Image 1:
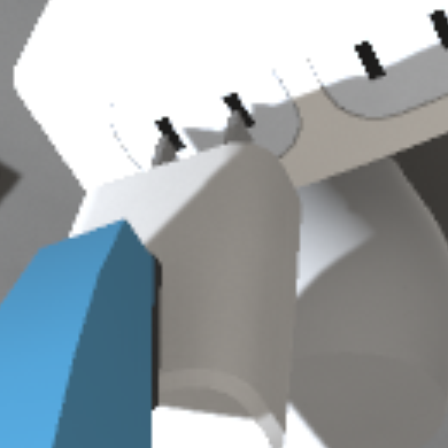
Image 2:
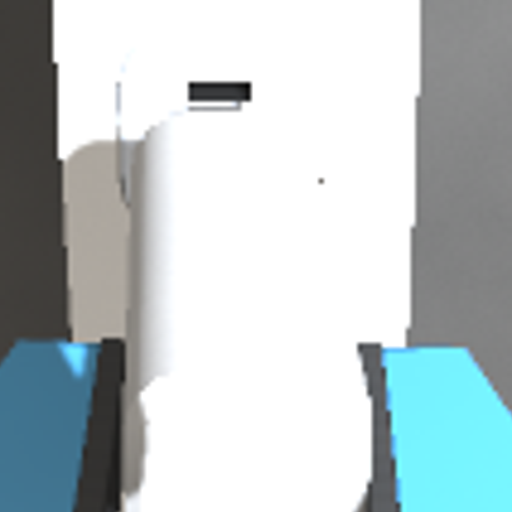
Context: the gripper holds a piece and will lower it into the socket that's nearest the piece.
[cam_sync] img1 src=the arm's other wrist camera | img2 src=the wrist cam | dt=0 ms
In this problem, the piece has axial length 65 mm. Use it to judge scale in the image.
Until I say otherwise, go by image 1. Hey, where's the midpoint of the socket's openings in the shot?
x=204, y=123

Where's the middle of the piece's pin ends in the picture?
x=205, y=138

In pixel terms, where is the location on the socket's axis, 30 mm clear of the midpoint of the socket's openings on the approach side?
x=180, y=246

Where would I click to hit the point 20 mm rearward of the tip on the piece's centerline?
x=189, y=211

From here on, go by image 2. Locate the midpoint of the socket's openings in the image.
x=219, y=138

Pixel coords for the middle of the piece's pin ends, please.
x=212, y=154

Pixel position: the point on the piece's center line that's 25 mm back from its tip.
x=222, y=265

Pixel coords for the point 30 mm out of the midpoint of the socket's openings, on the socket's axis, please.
x=211, y=264

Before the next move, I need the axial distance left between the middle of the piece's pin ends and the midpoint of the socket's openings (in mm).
3.6 mm

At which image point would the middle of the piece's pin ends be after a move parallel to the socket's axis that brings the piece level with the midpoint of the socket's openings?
x=213, y=141

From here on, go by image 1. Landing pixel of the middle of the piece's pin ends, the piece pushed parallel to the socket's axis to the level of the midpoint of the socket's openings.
x=208, y=125

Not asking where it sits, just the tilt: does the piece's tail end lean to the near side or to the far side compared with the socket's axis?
near side

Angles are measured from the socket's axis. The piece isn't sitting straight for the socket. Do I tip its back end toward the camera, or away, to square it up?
Away
